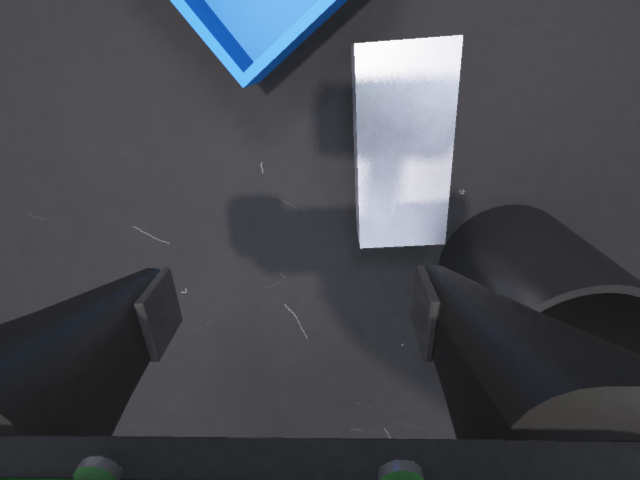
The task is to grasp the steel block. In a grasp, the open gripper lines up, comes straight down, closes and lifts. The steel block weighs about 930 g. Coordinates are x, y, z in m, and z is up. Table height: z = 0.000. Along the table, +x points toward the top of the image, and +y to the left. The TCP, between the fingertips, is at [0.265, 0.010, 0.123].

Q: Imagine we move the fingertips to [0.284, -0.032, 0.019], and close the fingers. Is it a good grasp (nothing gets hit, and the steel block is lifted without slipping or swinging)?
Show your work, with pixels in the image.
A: Open fingertips: [340, 133] and [464, 130]
Their height above the table: 0.019 m
Way in: clear.
The fingers overlap it by 0.011 m from their tips.
Width at the pads: 0.042 m
Once gripped, the pads press on it head-on.
Weight: about 930 g
Center of mass: [399, 147], 0.008 m horizontally from the middle of where it's gripped
The pads can hold that.
Answer: Yes.

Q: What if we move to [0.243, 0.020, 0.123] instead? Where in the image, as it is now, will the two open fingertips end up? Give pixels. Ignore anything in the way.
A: [151, 359] and [363, 359]

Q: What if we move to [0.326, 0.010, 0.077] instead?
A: [201, 20] and [404, 13]

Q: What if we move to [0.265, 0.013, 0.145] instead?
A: [120, 357] and [417, 357]

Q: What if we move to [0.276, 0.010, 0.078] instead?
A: [221, 190] and [390, 187]

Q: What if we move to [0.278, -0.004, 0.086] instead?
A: [255, 191] and [436, 187]

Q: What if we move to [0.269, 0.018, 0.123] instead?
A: [140, 279] and [378, 277]
